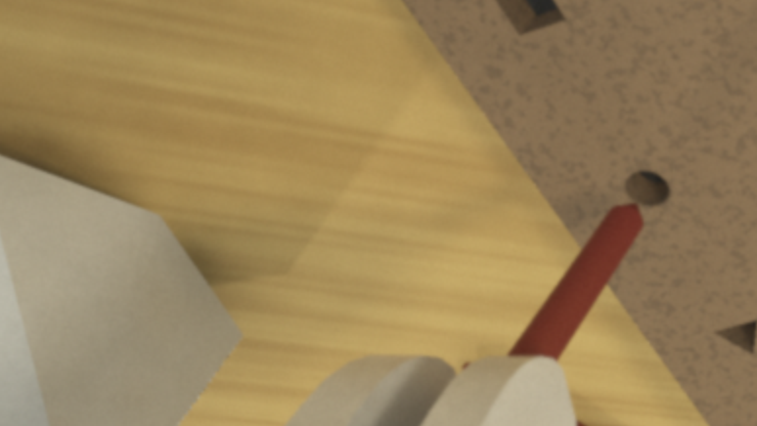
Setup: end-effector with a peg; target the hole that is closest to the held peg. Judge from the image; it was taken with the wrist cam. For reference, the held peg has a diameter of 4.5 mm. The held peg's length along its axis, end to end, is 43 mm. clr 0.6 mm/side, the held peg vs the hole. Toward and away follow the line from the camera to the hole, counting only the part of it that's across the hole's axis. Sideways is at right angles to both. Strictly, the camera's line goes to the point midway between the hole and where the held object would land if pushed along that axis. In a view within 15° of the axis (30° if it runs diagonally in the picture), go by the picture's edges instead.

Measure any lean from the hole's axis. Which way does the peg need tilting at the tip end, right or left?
Left
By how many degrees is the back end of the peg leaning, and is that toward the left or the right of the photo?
6°, toward the left.
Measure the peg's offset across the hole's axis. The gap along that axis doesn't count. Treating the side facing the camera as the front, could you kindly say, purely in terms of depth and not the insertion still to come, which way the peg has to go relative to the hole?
Toward the back
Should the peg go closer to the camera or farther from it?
Farther
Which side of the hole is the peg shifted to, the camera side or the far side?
The camera side, 1.1 mm.
